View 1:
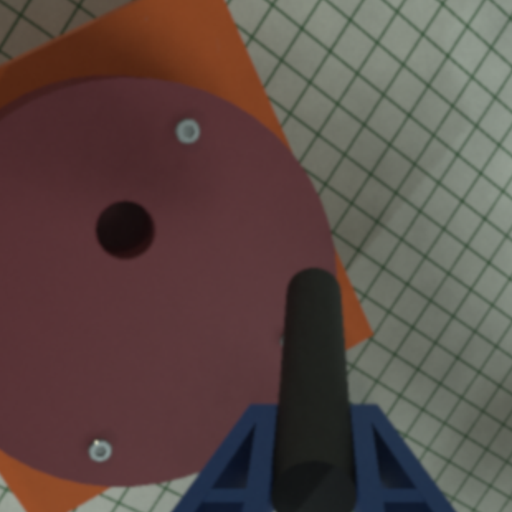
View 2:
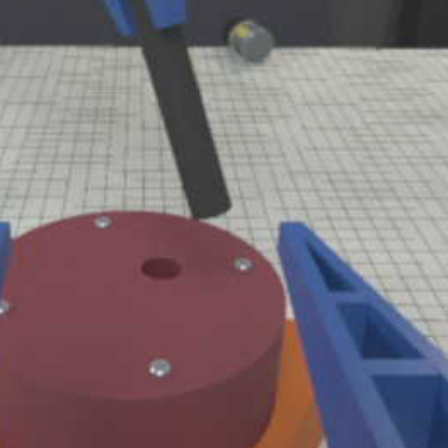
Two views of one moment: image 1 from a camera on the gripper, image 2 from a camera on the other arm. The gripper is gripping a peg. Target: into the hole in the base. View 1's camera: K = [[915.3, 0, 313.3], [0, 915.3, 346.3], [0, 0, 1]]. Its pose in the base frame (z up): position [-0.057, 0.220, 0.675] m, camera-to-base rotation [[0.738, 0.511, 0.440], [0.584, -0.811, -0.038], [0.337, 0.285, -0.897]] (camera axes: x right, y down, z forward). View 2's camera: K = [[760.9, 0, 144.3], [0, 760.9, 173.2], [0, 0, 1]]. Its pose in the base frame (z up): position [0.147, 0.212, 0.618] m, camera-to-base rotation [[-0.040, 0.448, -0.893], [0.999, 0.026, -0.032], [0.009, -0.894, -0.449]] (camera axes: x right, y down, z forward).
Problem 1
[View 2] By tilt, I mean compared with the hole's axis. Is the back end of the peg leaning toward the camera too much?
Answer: No
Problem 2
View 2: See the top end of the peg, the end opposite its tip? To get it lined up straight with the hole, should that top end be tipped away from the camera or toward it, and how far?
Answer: Toward the camera, 11 degrees.
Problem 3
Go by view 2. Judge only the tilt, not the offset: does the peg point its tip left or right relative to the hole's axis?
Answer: right
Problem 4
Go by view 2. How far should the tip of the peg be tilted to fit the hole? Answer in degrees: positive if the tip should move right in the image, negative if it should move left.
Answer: -18°
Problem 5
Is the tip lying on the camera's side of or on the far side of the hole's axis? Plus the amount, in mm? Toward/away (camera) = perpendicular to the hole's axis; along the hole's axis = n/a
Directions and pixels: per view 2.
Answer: camera's side, 24 mm
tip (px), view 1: [313, 293]
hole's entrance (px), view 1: [125, 230]
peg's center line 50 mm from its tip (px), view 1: [313, 452]
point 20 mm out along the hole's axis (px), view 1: [144, 251]
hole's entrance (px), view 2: [161, 267]
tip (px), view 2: [211, 211]
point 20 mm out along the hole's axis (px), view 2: [163, 199]
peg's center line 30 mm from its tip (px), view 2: [172, 76]
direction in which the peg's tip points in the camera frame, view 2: [0.29, 0.93, 0.24]
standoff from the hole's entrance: 31 mm
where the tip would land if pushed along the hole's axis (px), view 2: [205, 327]
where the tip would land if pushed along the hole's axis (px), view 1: [260, 256]
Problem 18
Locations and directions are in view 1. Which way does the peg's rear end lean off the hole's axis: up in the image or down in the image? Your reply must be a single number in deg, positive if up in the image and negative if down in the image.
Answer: -7
